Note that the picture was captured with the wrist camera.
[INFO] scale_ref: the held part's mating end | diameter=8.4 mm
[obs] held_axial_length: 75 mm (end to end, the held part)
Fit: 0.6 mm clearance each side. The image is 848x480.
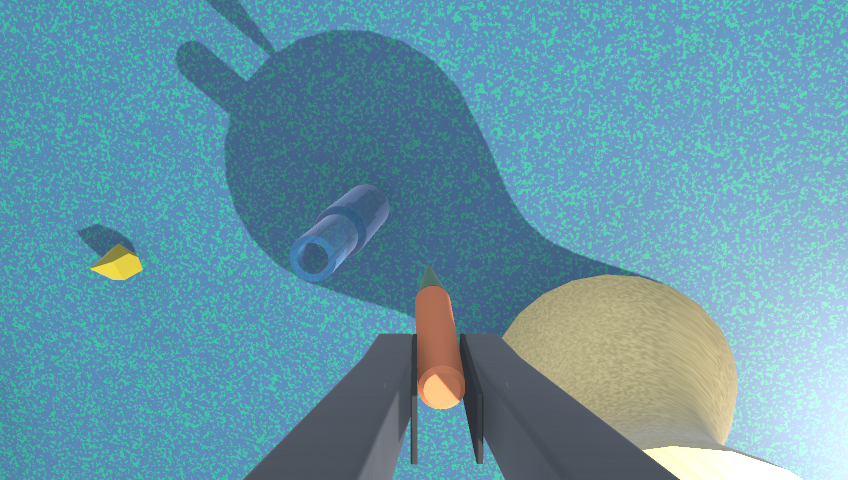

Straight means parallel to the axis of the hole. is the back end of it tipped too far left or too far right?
right

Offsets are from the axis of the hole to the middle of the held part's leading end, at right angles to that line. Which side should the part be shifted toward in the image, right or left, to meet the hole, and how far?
Left, 34.9 mm

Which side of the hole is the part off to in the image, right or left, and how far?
Right, 34.9 mm

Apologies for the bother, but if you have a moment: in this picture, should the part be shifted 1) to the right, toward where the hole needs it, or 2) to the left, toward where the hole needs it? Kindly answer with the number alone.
2

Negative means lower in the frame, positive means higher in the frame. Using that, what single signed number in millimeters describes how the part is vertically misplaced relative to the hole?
-1.3 mm

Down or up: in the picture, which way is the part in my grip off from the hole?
down

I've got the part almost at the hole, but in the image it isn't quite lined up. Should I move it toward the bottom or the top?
top
